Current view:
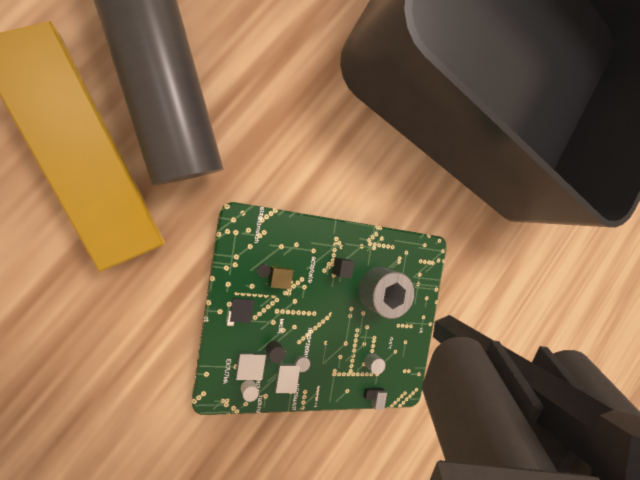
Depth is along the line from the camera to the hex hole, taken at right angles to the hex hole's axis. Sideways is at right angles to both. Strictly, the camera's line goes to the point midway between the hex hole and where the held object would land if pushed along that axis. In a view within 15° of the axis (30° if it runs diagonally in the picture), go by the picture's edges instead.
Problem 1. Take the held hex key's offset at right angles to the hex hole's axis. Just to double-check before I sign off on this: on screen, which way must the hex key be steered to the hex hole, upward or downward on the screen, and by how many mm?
Upward, 3.3 mm
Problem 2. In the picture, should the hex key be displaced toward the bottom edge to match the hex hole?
No
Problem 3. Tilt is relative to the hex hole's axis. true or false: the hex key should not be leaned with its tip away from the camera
true
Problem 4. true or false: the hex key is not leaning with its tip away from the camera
false
